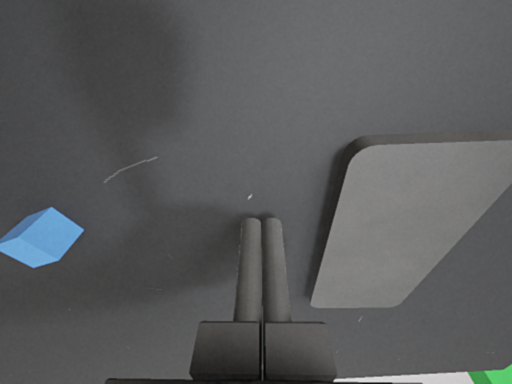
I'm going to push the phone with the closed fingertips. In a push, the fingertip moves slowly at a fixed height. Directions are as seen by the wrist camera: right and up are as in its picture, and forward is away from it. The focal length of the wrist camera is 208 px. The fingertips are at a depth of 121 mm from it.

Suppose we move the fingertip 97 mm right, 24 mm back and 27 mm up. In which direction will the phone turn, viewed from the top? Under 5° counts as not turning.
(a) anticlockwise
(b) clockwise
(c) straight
b

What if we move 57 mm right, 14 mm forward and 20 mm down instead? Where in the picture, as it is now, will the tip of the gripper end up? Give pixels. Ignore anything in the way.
(348, 255)

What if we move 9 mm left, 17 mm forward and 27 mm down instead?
(246, 264)
